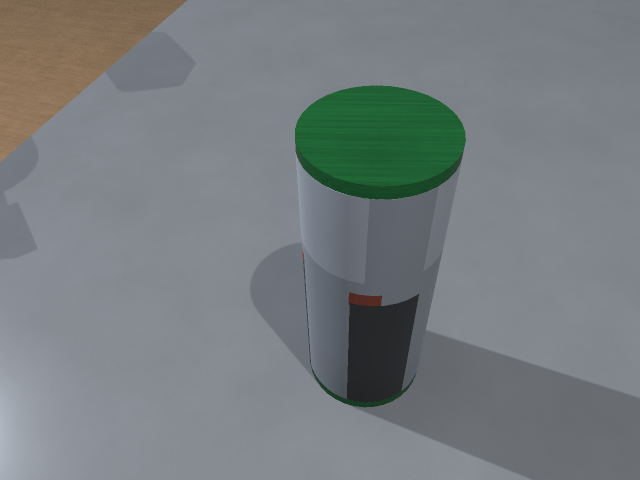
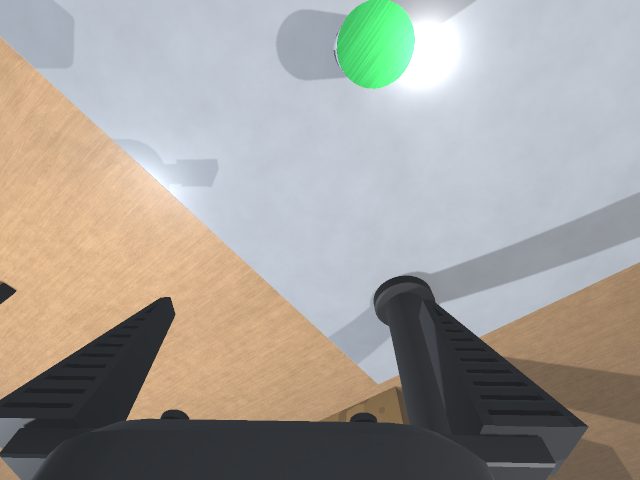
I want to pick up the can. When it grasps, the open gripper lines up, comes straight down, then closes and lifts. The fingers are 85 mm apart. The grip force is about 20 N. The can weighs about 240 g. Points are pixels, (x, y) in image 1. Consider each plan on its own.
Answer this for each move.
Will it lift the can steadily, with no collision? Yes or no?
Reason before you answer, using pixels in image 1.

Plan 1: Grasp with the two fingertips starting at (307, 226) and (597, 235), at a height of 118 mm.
Way in: clear.
The fingers overlap it by 16 mm from their tips.
They only catch its edge, so the first finger pushes it aside.
Answer: No

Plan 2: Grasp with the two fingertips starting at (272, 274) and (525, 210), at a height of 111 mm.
Way in: clear.
The fingers overlap it by 23 mm from their tips.
They meet a corner or a slope.
That's too steep for friction to hold.
Answer: No

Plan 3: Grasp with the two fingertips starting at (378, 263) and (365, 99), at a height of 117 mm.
Way in: clear.
The fingers overlap it by 17 mm from their tips.
Width at the pads: 52 mm
Once gripped, the pads press on it head-on.
Weight: about 240 g
Center of mass: (369, 269), 2 mm horizontally from the middle of where it's gripped
The pads can hold that.
Answer: Yes

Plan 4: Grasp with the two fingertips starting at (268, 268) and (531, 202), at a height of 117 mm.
Way in: clear.
The fingers overlap it by 17 mm from their tips.
They meet a corner or a slope.
That's too steep for friction to hold.
Answer: No

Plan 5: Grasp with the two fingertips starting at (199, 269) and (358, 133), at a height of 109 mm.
Way in: clear.
The fingers overlap it by 25 mm from their tips.
They only catch its edge, so the first finger pushes it aside.
Answer: No

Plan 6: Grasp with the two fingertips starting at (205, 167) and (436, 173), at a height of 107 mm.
Way in: a finger hits the can at (455, 115).
Answer: No
